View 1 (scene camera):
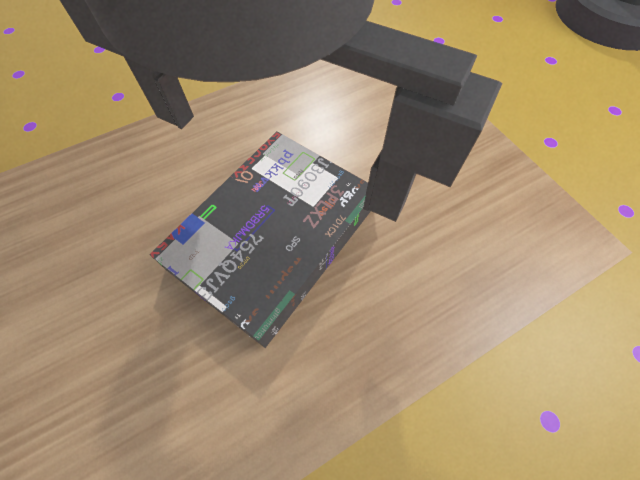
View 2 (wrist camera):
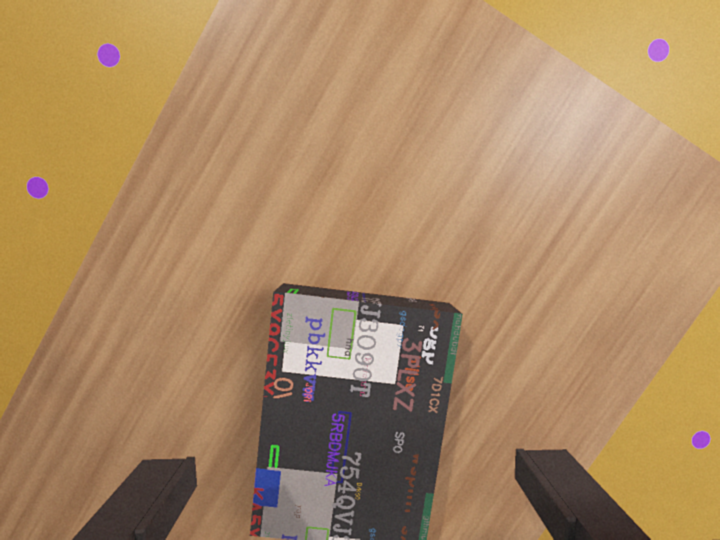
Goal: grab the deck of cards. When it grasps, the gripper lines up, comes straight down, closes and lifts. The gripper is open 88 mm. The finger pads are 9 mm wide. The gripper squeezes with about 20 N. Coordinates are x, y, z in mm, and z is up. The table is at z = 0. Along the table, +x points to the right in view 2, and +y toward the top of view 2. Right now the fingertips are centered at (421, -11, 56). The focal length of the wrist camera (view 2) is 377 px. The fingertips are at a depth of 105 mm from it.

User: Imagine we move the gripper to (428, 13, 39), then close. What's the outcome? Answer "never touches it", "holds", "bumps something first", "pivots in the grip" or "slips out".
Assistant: never touches it
